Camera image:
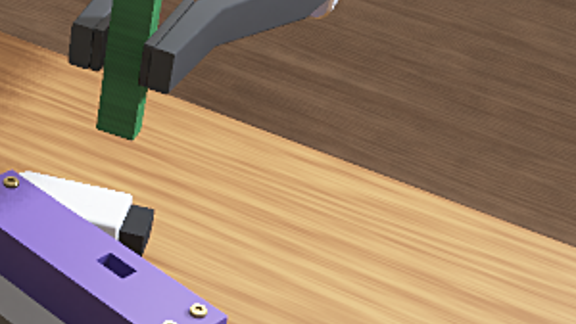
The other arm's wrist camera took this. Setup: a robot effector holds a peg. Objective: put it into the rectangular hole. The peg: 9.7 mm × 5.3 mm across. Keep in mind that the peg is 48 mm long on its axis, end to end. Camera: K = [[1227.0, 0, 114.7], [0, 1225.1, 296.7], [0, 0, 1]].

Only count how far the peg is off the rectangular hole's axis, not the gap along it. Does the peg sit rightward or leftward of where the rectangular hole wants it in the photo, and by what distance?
Leftward, 4 mm
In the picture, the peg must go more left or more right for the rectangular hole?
More right
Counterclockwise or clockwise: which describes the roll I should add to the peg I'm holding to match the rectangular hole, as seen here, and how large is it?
Clockwise, 23°.
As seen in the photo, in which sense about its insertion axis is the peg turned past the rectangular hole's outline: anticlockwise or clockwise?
anticlockwise
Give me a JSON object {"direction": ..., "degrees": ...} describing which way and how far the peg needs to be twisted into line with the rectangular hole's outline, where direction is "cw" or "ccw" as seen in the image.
{"direction": "cw", "degrees": 23}
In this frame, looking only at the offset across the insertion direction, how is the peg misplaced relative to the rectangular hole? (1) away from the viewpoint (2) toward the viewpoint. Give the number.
1
